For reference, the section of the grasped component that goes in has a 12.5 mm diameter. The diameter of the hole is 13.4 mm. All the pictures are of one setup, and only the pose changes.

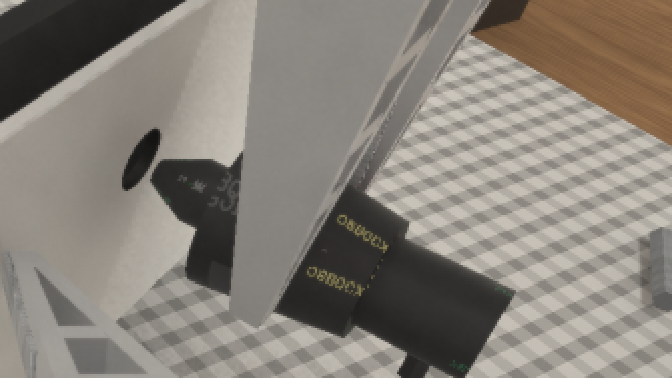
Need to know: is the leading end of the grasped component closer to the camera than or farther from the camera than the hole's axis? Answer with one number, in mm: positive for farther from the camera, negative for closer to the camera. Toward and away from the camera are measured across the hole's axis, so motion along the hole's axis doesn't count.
-5.0

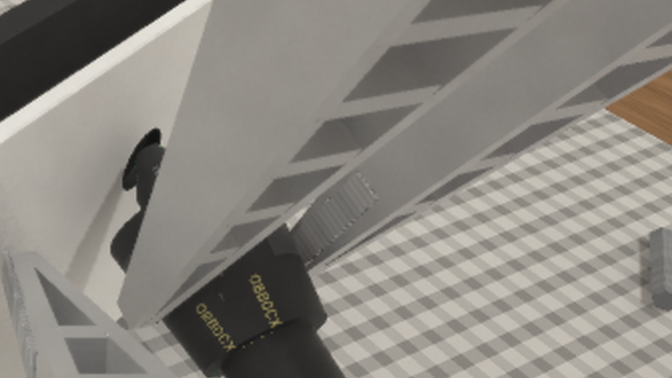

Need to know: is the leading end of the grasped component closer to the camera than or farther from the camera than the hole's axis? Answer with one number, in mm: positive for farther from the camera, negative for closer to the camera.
-6.5

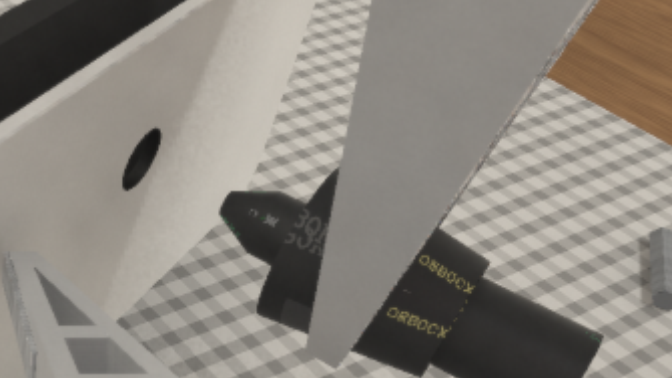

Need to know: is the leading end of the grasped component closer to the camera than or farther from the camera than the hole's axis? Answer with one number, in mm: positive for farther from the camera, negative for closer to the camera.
0.0

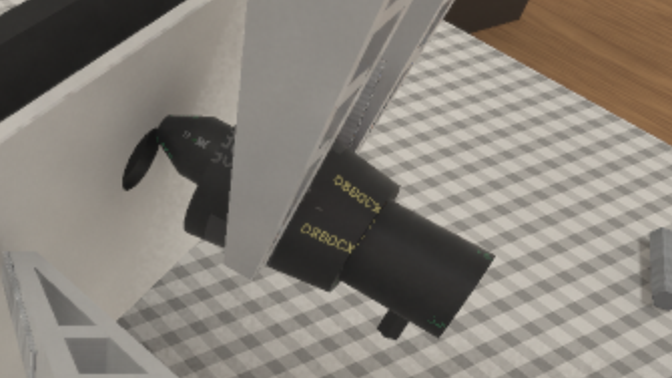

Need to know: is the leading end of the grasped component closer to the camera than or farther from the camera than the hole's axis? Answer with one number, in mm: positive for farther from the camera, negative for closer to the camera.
0.6

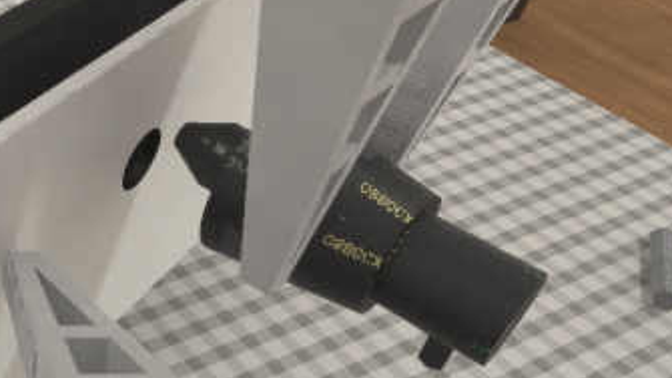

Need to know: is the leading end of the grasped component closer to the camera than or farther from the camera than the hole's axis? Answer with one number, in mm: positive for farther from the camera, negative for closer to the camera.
-9.1

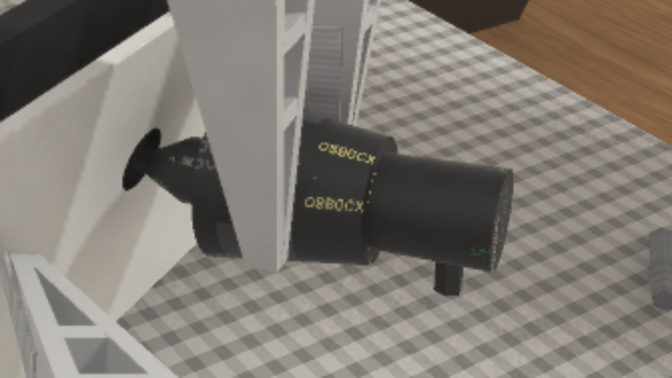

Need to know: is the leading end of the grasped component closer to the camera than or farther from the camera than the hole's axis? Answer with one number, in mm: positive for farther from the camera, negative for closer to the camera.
-0.1

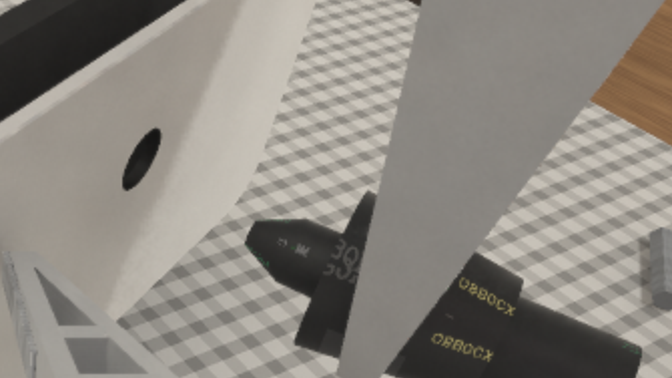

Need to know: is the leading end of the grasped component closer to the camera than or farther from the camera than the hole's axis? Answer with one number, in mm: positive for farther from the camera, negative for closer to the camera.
2.0

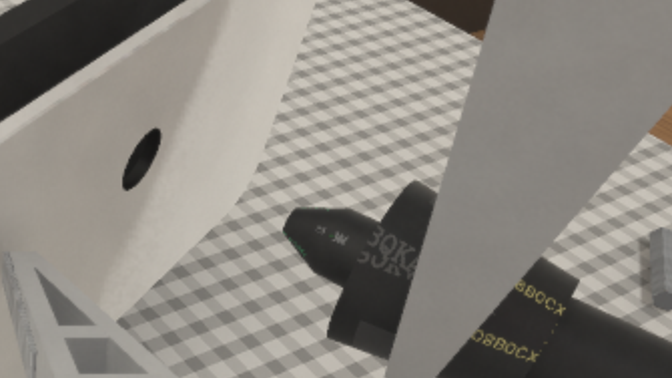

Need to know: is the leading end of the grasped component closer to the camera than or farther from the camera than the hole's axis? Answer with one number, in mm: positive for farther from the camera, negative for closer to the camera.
-2.0
